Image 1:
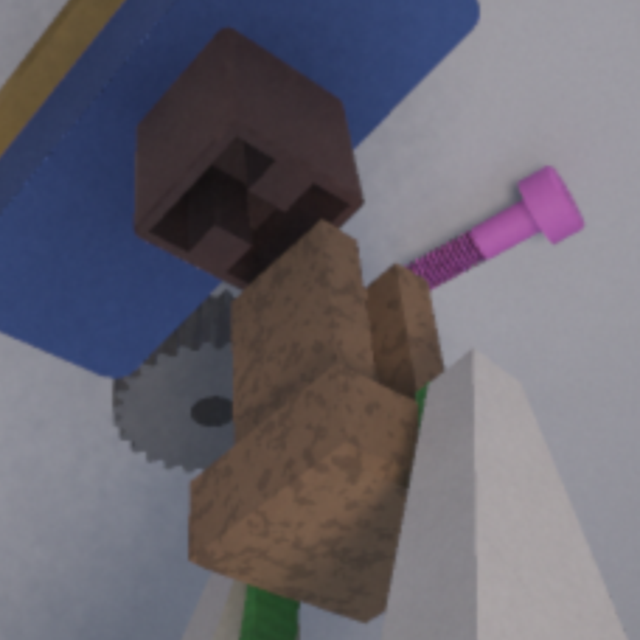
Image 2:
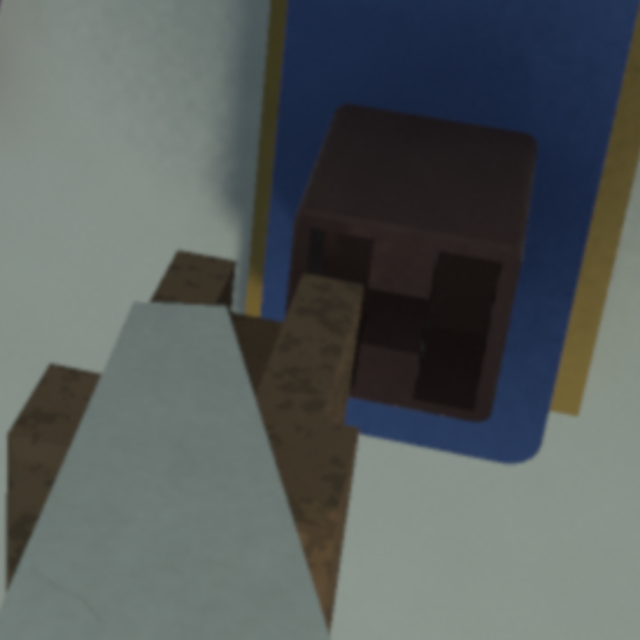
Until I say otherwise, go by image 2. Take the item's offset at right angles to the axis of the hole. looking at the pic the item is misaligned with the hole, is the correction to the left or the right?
to the right
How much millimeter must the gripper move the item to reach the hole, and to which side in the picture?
10 mm to the right
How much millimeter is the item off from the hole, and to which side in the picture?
10 mm to the left
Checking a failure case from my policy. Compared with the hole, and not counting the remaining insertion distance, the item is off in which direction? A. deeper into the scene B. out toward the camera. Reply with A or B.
A
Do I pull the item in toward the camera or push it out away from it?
Pull it in toward the camera, 2 mm.
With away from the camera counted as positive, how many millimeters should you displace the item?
-2 mm
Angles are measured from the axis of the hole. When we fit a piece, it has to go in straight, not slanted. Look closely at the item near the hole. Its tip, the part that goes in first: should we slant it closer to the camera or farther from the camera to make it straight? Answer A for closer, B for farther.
A
